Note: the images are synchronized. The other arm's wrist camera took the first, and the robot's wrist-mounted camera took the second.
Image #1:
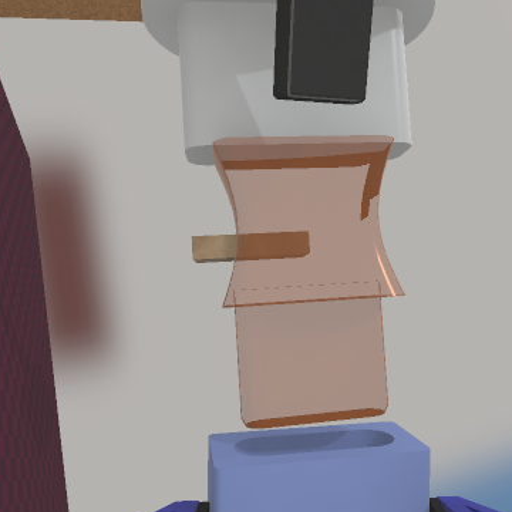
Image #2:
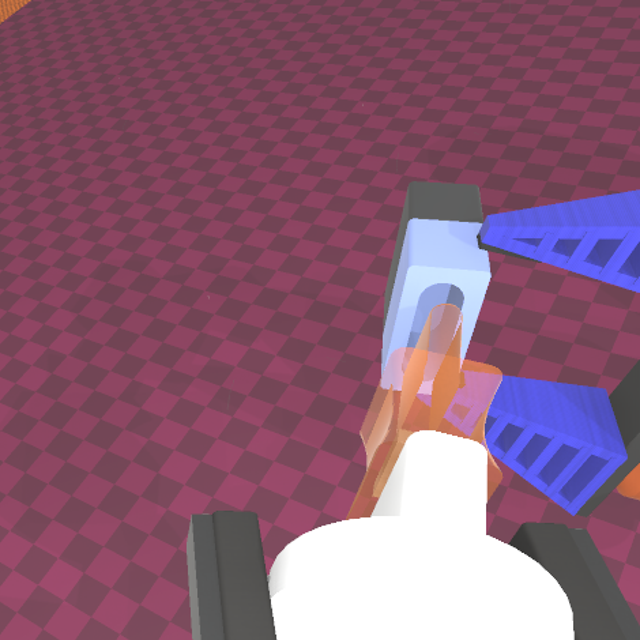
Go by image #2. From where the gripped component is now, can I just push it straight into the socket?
No. Swing the gripped component's rear end 4° right and 3° closer to the camera, pivoting on its tip. Turn it 6° counterclockwise, as seen from its rear end. Then push it straight in.
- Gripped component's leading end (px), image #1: [316, 418]
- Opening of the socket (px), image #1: [316, 441]
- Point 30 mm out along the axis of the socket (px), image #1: [317, 288]
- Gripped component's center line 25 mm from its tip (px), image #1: [308, 290]
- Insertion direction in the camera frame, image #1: [-0.01, 1.00, 0.00]
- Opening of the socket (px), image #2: [431, 334]
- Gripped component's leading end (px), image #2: [431, 345]
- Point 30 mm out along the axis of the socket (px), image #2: [433, 410]
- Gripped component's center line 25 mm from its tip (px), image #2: [425, 412]
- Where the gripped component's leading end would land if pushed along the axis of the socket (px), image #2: [431, 334]
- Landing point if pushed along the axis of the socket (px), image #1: [316, 441]
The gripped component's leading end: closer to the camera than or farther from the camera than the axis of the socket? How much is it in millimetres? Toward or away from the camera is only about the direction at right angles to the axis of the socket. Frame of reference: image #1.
0.0 mm
